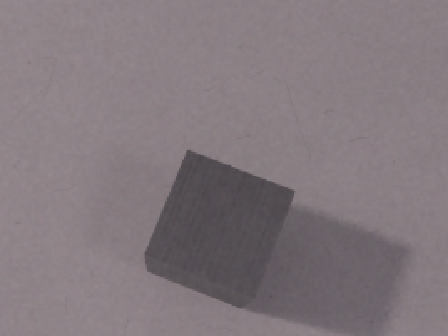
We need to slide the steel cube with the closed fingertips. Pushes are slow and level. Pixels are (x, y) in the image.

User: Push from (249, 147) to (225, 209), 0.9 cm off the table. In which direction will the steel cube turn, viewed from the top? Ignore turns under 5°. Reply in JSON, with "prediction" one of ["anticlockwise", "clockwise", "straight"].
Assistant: {"prediction": "straight"}
